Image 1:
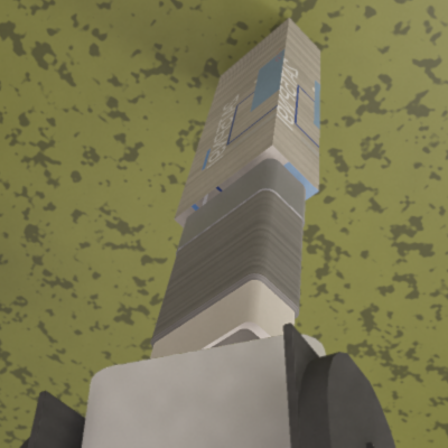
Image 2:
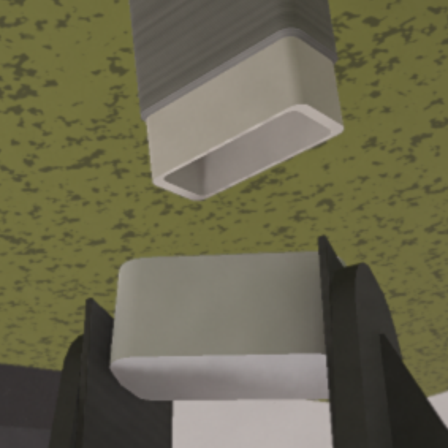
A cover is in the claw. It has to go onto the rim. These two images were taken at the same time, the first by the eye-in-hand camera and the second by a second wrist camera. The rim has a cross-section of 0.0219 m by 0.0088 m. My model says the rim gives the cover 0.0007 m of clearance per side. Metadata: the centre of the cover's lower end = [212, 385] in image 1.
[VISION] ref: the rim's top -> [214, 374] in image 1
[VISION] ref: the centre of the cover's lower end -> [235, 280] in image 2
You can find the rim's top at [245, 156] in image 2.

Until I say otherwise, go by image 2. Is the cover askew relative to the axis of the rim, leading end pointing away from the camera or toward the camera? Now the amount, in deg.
7° away
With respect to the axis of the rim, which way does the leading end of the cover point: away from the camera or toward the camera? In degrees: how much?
7° away
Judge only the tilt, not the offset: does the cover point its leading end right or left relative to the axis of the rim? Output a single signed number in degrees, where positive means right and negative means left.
9
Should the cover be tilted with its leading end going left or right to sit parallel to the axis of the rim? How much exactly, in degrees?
9° left
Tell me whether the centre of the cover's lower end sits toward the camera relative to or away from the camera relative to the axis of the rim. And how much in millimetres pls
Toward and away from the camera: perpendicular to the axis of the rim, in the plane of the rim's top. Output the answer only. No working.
10 mm away
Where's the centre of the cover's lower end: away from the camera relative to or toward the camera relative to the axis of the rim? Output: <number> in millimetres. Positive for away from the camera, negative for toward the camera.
10
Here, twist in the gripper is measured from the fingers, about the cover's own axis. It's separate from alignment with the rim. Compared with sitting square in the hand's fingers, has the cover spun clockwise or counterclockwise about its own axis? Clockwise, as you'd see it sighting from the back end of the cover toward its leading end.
clockwise
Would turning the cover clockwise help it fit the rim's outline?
No.
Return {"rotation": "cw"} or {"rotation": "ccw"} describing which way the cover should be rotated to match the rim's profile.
{"rotation": "ccw"}
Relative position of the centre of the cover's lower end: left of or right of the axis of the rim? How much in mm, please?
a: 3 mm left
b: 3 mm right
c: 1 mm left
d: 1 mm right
a
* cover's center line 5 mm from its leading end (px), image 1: [214, 425]
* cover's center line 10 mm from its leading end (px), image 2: [231, 357]
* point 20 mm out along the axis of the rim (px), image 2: [267, 324]
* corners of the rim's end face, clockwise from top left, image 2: [147, 181], [301, 101], [348, 129], [198, 202]
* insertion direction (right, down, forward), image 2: [-0.11, -0.96, 0.26]
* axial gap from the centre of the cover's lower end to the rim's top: 11 mm
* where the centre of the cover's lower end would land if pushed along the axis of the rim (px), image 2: [225, 199]
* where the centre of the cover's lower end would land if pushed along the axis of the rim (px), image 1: [224, 317]
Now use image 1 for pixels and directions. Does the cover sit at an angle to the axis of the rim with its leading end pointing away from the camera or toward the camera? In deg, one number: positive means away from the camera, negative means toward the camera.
-5
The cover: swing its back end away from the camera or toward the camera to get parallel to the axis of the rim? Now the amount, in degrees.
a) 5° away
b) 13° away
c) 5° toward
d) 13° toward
c
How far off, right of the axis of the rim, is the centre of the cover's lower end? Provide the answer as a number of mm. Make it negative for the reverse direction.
0
